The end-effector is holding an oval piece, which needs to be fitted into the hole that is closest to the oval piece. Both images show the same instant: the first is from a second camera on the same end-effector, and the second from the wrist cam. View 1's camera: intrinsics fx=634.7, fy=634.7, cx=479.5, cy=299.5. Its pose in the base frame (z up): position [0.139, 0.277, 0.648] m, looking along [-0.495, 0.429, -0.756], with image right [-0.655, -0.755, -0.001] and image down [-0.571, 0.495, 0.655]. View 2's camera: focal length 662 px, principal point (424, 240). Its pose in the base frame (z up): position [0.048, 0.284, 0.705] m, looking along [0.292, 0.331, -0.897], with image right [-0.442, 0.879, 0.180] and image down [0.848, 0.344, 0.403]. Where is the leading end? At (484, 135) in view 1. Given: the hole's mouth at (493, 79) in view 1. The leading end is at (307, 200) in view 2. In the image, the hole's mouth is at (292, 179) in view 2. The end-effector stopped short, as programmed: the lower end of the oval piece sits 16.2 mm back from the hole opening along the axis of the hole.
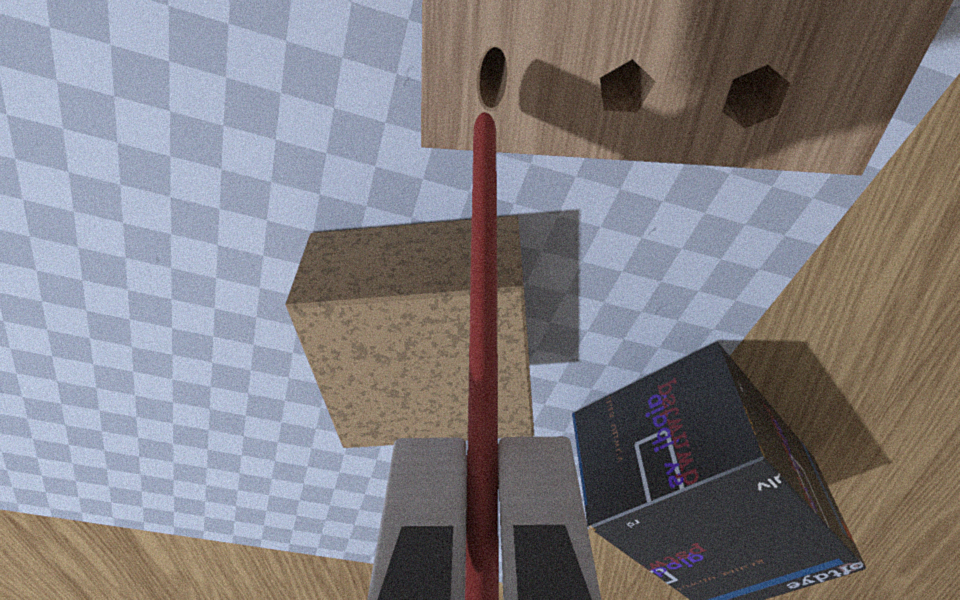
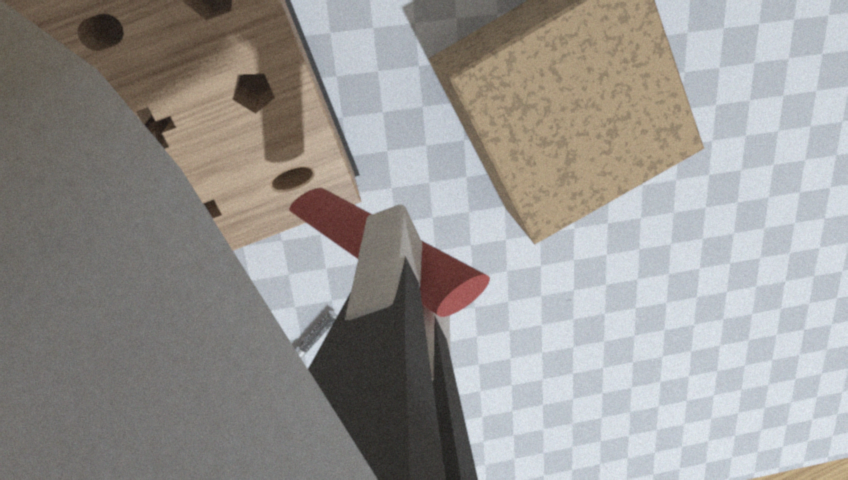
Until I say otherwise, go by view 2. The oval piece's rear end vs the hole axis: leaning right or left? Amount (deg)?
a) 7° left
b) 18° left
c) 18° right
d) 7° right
c

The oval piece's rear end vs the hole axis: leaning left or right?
right

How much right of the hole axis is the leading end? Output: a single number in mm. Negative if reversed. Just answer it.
3.6

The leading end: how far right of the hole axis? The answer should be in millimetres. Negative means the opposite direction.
3.6

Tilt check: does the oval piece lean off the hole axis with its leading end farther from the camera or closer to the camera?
farther

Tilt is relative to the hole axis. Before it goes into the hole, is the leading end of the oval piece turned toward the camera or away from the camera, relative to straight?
away

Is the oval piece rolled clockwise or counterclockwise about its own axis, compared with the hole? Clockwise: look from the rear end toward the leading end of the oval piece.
counterclockwise
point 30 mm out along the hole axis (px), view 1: (496, 156)
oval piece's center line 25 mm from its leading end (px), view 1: (484, 256)
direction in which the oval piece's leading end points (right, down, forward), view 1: [0.01, -0.87, 0.50]
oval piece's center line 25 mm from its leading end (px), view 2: (344, 222)
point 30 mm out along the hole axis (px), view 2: (292, 220)
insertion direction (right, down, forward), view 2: [-0.18, -0.40, 0.90]
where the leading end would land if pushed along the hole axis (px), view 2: (305, 179)
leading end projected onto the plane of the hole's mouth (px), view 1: (484, 96)
